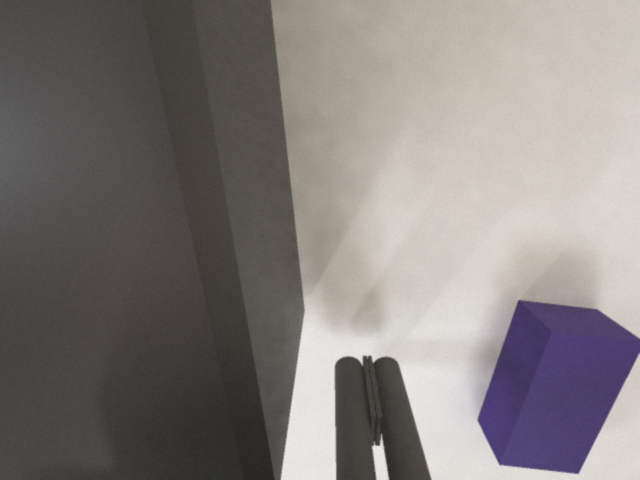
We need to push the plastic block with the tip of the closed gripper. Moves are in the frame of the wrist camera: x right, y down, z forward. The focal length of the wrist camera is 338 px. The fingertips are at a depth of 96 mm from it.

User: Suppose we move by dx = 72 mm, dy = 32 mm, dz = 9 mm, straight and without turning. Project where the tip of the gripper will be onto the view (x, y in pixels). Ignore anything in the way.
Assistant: (595, 461)

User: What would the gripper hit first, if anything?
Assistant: The plastic block
